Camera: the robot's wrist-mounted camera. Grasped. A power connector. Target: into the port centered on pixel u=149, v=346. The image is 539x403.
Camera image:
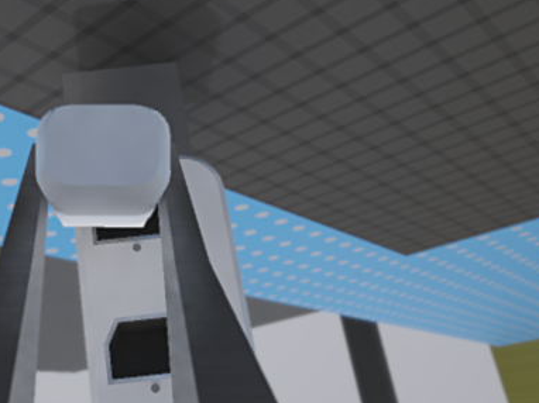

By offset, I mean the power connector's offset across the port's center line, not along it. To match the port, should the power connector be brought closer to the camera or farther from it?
Closer
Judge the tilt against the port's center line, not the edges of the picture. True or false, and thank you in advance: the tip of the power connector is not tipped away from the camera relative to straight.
False
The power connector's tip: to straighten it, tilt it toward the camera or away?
Toward, by 14°.
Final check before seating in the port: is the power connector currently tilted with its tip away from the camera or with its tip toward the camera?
It is tilted with its tip 14° away from the camera.
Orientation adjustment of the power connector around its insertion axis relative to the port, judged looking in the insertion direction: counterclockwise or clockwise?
counterclockwise
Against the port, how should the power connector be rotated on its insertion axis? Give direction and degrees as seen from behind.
Anticlockwise 7°
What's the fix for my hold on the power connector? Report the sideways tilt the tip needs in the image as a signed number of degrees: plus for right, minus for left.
2°
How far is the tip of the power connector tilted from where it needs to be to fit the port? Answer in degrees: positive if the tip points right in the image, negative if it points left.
-2°
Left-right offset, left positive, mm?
11.1 mm
